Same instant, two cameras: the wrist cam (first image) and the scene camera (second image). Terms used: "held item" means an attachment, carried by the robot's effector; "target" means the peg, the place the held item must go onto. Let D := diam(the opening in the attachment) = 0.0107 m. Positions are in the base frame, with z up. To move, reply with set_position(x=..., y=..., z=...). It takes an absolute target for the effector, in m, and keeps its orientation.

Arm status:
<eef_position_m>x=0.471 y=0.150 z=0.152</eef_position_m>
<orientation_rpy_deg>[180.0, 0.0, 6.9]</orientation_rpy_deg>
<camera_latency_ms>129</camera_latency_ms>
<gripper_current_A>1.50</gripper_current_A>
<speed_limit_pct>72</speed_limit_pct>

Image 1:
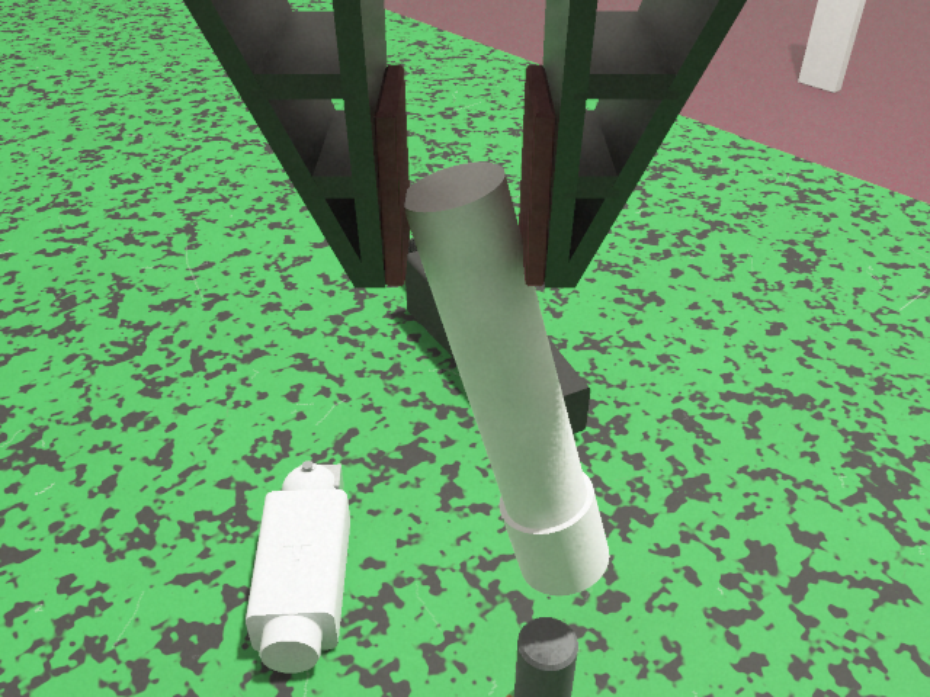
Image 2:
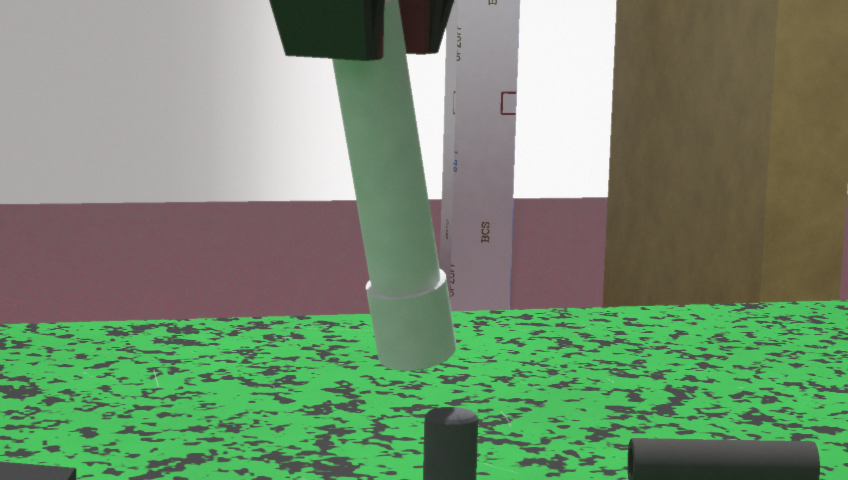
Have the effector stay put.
set_position(x=0.471, y=0.150, z=0.152)
